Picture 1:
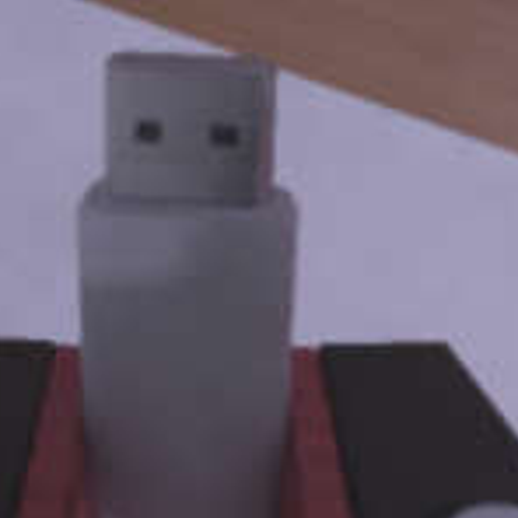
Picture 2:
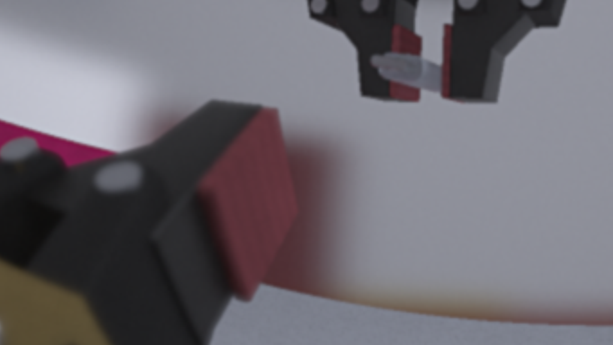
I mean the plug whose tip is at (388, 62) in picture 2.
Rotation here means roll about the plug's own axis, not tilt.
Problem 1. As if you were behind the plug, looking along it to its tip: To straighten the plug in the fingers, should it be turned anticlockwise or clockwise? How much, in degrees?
7 degrees clockwise

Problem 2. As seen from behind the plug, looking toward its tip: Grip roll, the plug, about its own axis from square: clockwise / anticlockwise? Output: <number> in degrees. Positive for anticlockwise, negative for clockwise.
7

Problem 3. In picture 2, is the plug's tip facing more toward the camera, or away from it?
Toward
